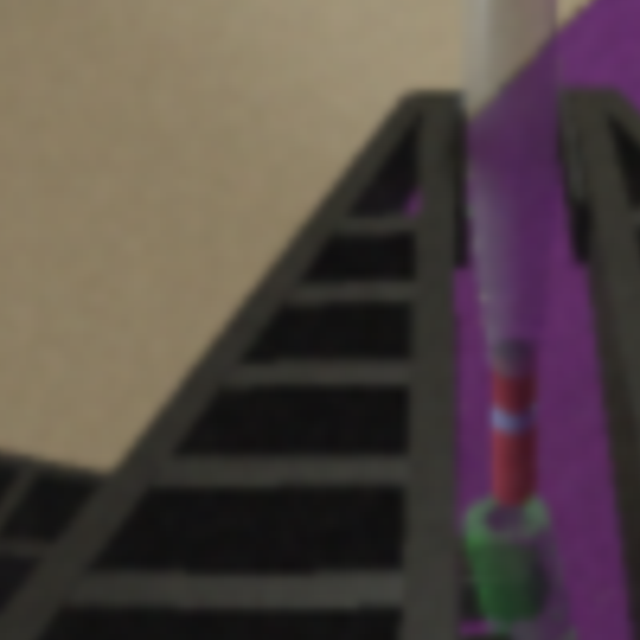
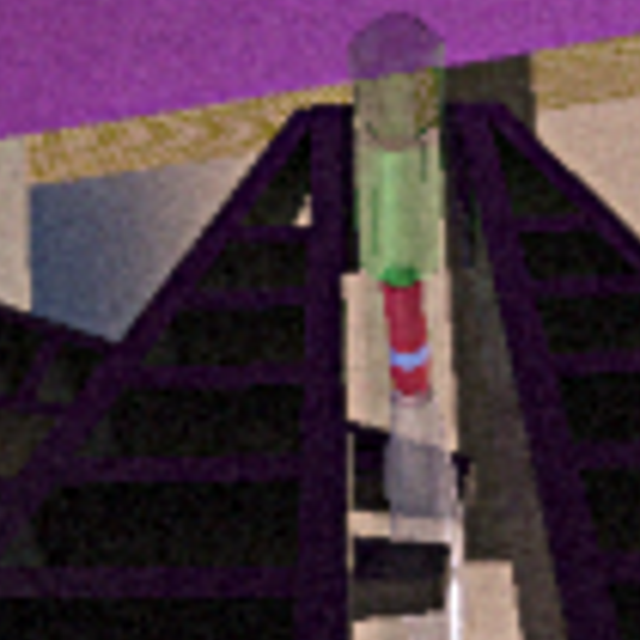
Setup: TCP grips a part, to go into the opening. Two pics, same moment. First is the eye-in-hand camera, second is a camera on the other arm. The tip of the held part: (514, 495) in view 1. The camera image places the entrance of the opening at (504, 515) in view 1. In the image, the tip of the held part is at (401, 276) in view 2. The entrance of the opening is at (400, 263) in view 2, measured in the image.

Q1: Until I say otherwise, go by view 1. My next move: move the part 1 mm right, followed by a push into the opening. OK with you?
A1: Not yet. That move goes the wrong way. Swing the part's back end 11 deg left, pivoting on its tip. Move the part 1 mm left. Then push it straight in.
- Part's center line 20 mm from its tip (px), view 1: (513, 303)
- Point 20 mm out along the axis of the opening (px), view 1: (461, 334)
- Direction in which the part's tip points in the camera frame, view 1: [0.04, 0.93, 0.36]
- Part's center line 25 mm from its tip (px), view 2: (419, 460)
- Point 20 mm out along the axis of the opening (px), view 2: (402, 439)
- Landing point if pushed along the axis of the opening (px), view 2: (400, 255)
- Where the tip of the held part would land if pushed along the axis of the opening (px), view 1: (519, 514)

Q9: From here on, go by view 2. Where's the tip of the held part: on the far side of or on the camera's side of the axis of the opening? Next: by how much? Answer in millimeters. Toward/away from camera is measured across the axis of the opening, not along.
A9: 1 mm to the far side

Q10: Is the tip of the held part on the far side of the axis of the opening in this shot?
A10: Yes
